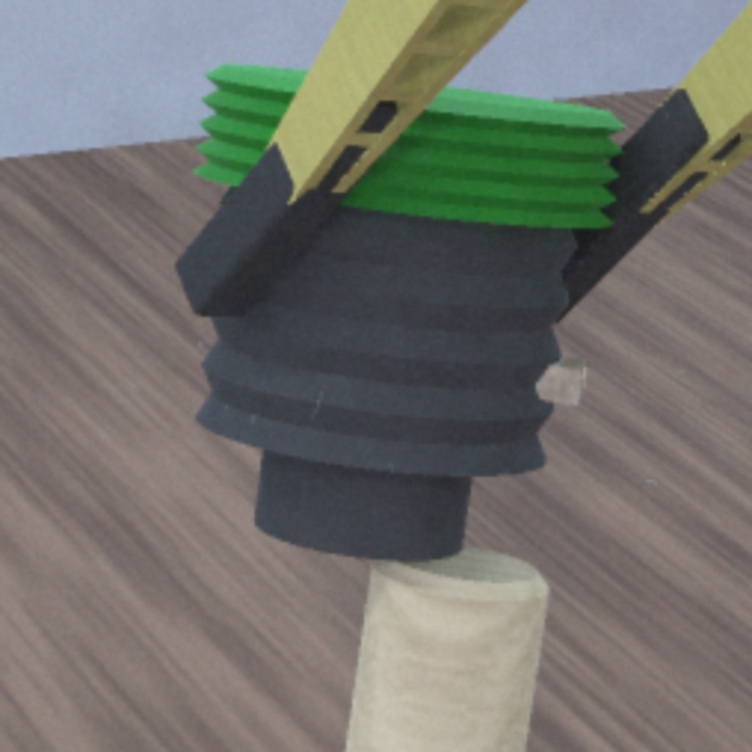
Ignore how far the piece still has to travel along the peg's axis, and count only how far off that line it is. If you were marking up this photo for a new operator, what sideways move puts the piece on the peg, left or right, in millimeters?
Right, 15.0 mm
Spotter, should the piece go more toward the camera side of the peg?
Yes
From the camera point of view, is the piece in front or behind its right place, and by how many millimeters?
Behind, 5.5 mm
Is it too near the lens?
No
